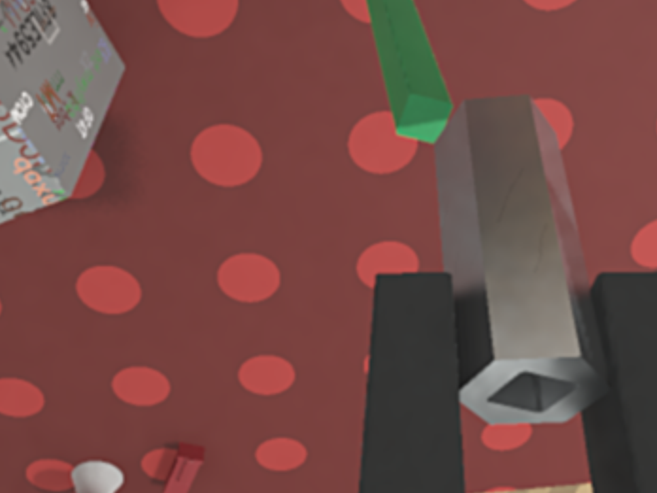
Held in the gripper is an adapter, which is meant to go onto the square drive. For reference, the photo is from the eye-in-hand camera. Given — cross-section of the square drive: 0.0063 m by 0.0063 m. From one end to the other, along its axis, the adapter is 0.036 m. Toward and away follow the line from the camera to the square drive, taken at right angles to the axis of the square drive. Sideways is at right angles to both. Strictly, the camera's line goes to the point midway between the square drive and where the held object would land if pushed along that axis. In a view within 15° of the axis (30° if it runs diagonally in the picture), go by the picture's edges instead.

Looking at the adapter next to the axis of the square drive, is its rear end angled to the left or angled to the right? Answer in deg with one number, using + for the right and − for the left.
-10
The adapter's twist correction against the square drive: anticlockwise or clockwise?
The twist correction is anticlockwise.
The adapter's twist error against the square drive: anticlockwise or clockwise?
The twist error is clockwise.
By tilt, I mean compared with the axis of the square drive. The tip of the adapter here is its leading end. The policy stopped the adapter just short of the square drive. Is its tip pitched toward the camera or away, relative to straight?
Its tip is pitched toward the camera.
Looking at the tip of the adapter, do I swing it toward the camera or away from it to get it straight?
Away
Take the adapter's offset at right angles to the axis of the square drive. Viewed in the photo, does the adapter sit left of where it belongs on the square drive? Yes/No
No
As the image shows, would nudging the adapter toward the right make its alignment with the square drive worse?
Yes
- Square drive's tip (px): (424, 119)
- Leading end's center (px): (494, 136)
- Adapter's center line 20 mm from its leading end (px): (512, 261)
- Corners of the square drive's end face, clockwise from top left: (410, 93), (453, 104), (437, 144), (395, 134)
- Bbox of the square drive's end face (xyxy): [395, 93, 453, 144]
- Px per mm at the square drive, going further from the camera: 6.5
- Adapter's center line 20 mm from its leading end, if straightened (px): (534, 226)
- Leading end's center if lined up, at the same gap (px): (434, 154)
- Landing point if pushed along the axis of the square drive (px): (479, 101)
